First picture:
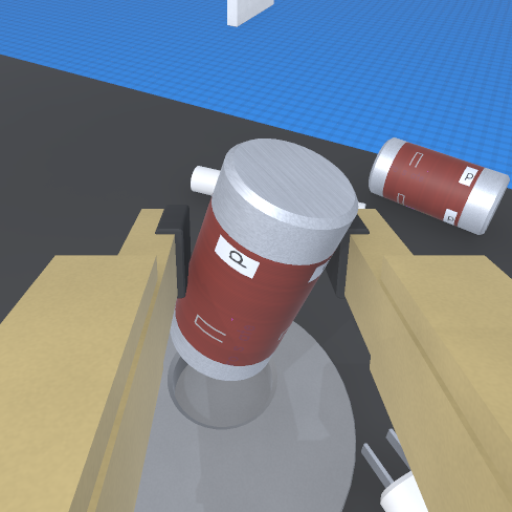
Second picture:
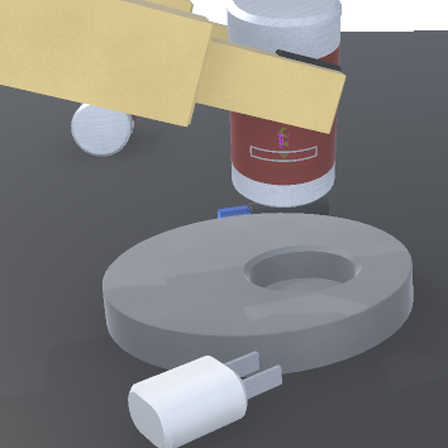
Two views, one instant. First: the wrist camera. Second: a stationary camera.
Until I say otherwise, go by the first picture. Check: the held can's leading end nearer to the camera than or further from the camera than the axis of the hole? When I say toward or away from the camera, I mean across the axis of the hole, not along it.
Nearer
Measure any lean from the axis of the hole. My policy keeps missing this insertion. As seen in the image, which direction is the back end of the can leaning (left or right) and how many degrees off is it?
Right, 17 degrees
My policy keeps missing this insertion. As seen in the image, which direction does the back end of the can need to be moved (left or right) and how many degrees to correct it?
Left, 17 degrees
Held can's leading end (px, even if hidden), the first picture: (221, 334)
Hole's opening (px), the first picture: (222, 374)
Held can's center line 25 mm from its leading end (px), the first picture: (241, 291)
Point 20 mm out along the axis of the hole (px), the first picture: (221, 347)
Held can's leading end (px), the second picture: (283, 181)
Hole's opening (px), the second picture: (302, 266)
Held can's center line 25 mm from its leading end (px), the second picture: (283, 124)
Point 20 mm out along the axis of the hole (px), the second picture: (299, 219)
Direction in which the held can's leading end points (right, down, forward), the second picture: [-0.01, 0.86, 0.51]
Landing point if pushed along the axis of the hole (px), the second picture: (288, 268)
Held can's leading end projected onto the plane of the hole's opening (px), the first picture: (222, 386)
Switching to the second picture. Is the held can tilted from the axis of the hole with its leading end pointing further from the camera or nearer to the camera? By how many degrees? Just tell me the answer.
Further, 16 degrees
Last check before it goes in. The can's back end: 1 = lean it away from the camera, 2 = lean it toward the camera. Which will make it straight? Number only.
1
